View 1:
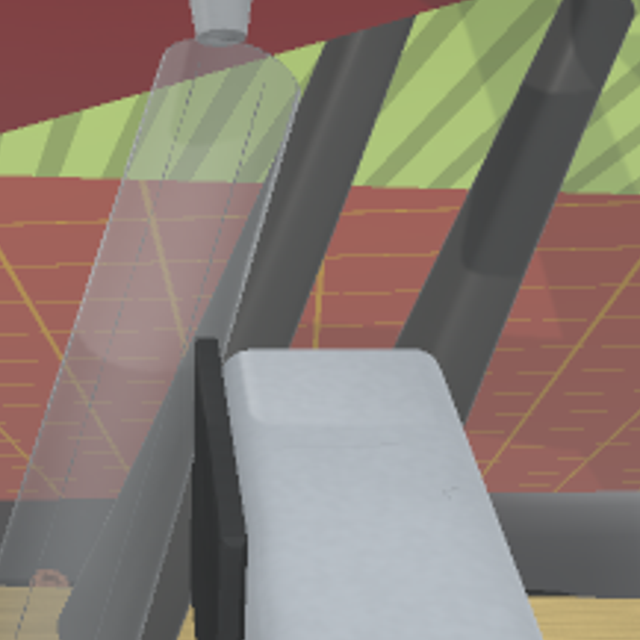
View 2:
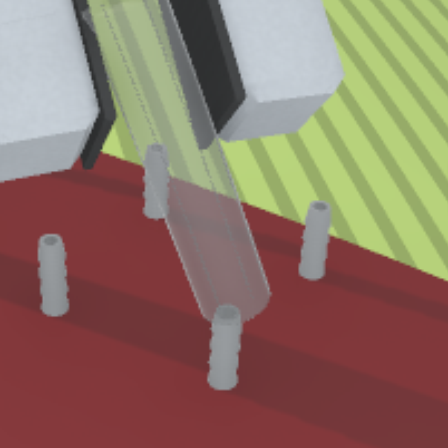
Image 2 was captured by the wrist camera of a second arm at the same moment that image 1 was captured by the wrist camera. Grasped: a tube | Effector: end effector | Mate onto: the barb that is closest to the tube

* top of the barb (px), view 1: [221, 37]
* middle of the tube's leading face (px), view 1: [231, 75]
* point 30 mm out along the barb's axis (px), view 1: [231, 477]
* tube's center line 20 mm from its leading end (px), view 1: [149, 336]
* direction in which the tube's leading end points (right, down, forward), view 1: [0.30, -0.88, 0.36]
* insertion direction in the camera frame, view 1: [0.00, -0.97, 0.23]
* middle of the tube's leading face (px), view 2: [236, 302]
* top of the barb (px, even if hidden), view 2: [227, 312]
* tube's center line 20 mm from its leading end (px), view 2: [191, 181]
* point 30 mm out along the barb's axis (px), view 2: [241, 124]
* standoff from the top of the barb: 2.3 mm
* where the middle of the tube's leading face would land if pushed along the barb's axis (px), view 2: [234, 315]
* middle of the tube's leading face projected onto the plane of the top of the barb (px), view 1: [230, 42]
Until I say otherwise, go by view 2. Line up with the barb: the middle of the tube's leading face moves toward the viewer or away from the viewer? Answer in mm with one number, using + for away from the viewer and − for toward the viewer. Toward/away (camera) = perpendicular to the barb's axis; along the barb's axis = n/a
0.6
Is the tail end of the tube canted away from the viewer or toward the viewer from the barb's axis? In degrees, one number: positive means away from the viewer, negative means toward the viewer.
1
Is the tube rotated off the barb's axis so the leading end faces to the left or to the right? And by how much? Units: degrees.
right, 19°
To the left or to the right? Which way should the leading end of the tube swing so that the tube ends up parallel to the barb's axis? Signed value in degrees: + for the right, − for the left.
-19
